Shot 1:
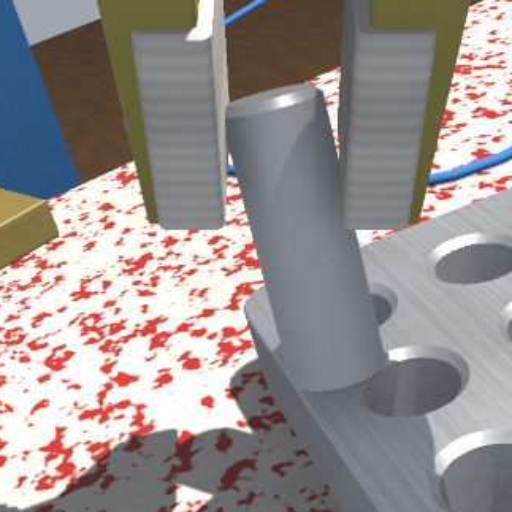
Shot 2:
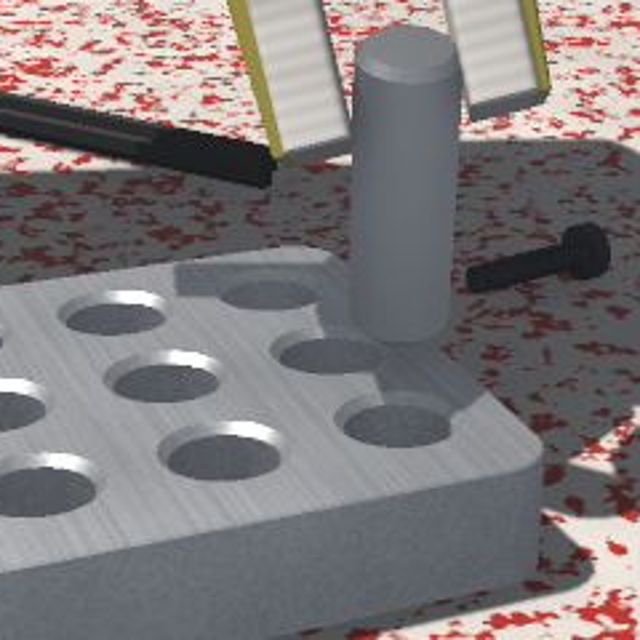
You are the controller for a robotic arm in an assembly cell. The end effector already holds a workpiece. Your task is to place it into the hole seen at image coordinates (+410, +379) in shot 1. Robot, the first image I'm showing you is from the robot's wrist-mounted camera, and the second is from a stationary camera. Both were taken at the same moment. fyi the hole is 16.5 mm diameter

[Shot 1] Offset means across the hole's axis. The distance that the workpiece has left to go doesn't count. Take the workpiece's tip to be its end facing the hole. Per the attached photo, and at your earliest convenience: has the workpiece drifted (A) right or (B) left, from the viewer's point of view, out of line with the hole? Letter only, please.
B
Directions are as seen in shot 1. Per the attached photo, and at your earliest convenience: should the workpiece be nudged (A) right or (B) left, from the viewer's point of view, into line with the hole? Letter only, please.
A
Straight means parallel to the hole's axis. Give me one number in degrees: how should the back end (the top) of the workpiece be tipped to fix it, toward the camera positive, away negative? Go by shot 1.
+12°
